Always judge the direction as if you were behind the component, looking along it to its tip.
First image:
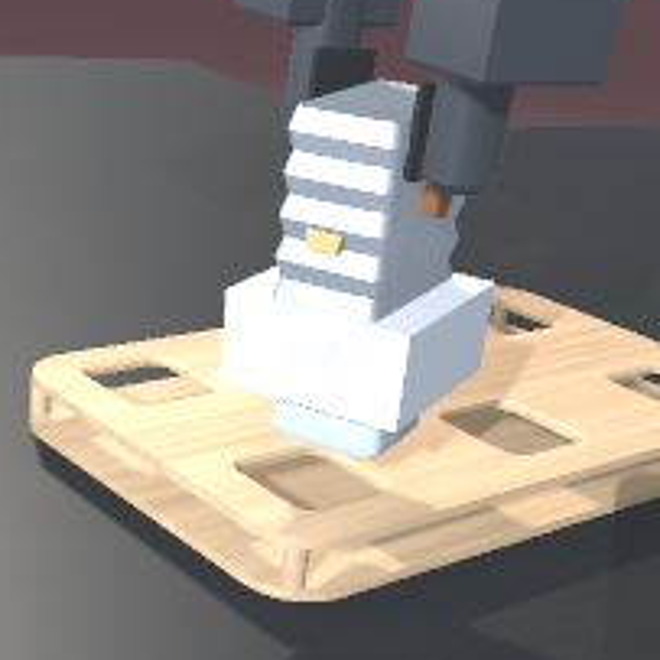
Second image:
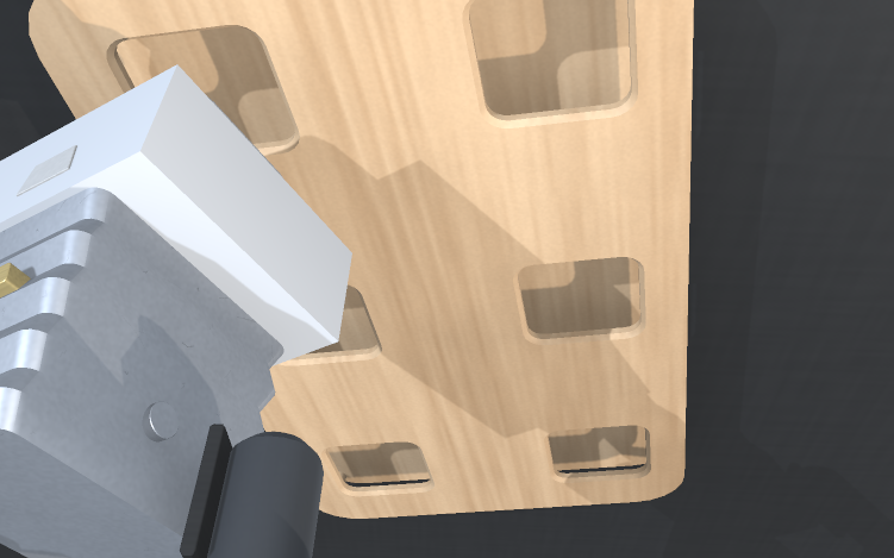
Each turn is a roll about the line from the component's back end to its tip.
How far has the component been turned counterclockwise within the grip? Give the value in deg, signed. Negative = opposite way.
30
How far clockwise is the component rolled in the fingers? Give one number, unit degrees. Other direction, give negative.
-30
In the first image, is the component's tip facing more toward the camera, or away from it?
Away
